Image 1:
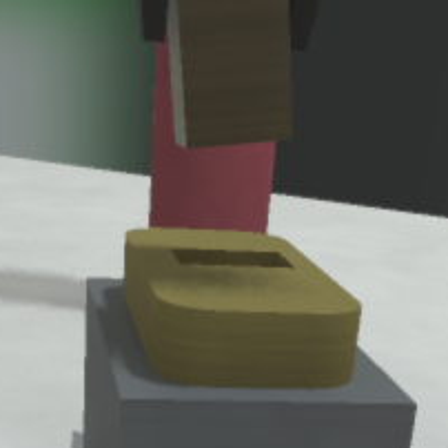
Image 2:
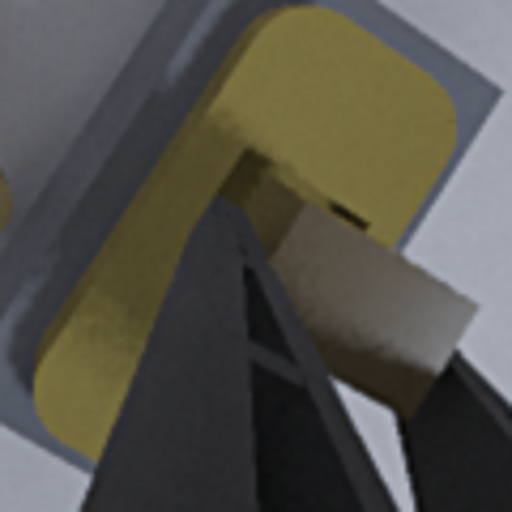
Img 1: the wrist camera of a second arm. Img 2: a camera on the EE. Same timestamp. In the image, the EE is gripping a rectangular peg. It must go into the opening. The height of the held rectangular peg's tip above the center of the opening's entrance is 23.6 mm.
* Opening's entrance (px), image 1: (230, 257)
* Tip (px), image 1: (232, 140)
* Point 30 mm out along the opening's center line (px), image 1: (242, 108)
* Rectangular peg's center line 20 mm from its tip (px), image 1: (227, 33)
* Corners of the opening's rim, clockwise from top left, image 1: (169, 247), (278, 252), (295, 268), (179, 263)
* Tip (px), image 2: (306, 255)
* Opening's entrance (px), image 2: (280, 230)
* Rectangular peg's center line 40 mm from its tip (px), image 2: (351, 306)
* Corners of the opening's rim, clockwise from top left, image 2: (247, 144), (370, 224), (312, 312), (187, 235)
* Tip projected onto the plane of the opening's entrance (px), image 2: (273, 224)
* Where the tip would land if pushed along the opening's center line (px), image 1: (223, 257)

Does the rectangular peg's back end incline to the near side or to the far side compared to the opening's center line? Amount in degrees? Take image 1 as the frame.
Near side, 1 degree

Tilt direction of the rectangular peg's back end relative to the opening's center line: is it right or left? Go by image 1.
Left

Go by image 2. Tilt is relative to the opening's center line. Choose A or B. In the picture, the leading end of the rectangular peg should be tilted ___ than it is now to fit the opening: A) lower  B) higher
B
